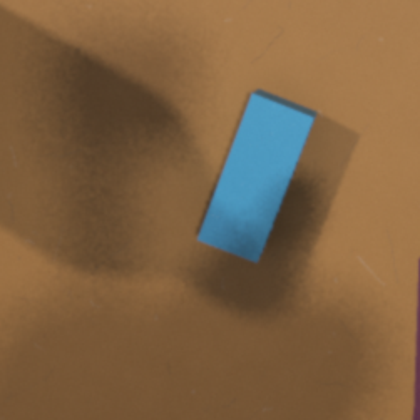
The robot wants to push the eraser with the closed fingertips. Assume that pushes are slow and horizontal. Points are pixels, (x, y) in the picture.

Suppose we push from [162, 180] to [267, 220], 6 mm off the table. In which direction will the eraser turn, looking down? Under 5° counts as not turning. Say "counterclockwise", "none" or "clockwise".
counterclockwise
